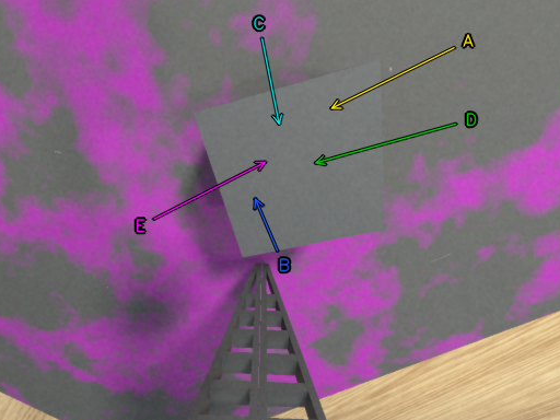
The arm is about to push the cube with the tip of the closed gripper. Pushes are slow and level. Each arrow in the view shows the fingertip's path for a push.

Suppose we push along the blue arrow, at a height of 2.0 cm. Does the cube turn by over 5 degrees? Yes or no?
Yes
